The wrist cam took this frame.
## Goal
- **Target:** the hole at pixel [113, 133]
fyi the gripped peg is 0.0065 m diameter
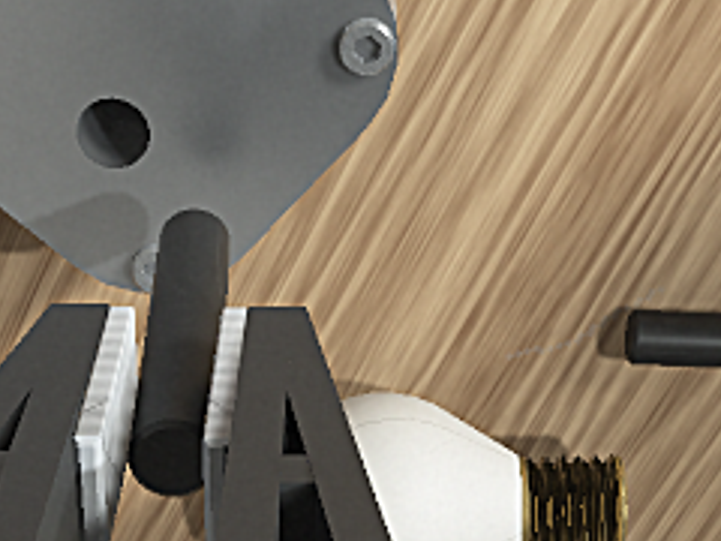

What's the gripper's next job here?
Swing the gripped peg's rear end 2.0 deg to the left, pivoting on its tip. Shift the gripped peg 9.8 mm to the left and 2.9 mm toward the viewer. Then push it straight in.
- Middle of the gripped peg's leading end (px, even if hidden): (194, 240)
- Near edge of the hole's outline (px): (121, 99)
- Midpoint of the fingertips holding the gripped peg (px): (180, 358)
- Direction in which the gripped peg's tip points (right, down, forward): [-0.03, -0.49, 0.87]
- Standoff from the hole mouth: 12.4 mm
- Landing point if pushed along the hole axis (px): (204, 189)
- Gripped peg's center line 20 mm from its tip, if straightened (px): (175, 337)
